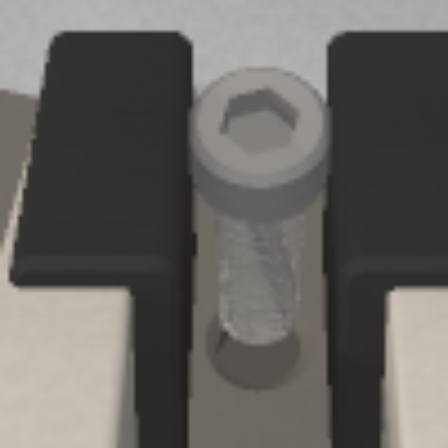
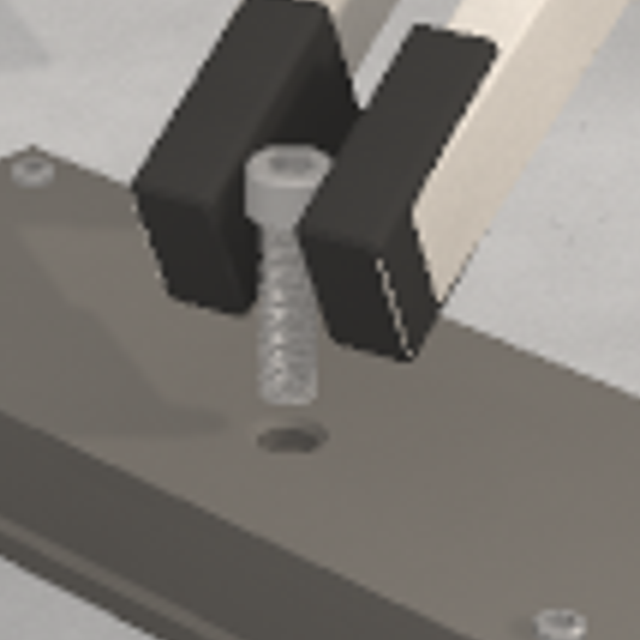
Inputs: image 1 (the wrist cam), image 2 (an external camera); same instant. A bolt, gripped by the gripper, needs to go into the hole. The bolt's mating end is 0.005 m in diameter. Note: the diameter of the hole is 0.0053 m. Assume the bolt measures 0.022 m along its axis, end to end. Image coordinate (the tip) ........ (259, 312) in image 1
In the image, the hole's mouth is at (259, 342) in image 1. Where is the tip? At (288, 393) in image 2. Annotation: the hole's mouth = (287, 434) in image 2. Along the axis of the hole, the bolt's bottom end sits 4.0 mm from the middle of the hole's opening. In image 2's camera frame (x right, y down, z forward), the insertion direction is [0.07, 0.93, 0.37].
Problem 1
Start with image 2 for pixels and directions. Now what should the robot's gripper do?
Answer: It's lined up and straight, so slide it straight in.
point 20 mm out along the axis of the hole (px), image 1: (259, 178)
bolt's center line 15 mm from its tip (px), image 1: (259, 187)
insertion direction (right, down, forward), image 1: [0.01, 0.51, 0.86]
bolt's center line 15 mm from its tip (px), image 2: (290, 236)
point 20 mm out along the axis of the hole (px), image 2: (290, 226)
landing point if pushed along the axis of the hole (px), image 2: (287, 434)
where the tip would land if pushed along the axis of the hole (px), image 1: (259, 342)
